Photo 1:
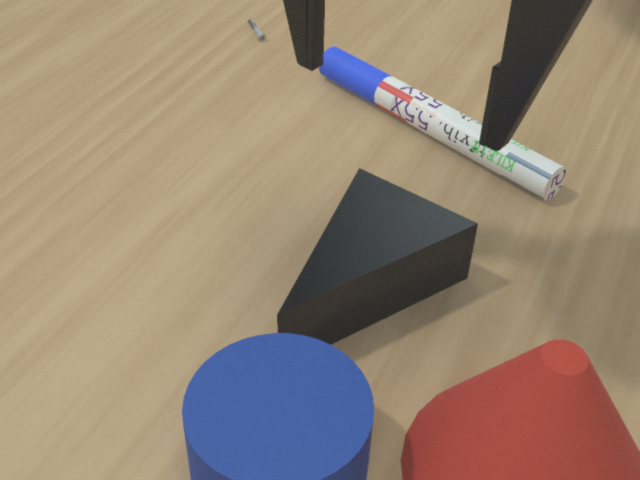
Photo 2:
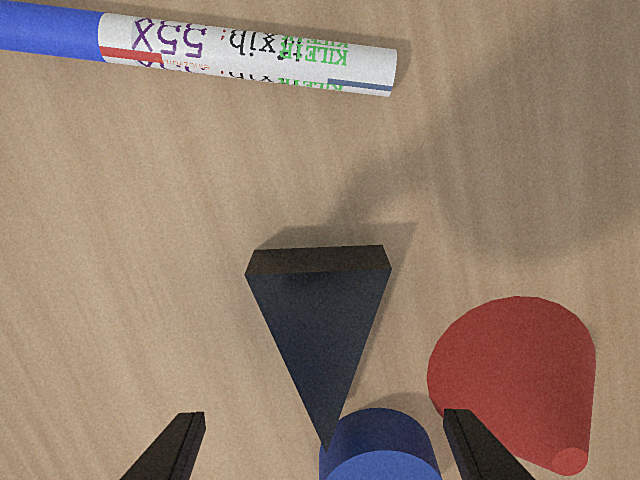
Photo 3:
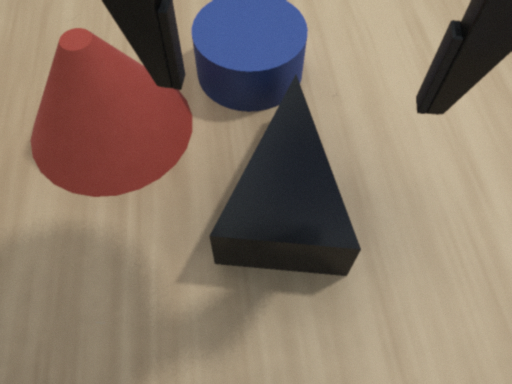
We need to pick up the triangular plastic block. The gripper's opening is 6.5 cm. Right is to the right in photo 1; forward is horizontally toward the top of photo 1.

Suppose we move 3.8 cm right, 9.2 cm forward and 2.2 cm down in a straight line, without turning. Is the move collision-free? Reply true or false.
true
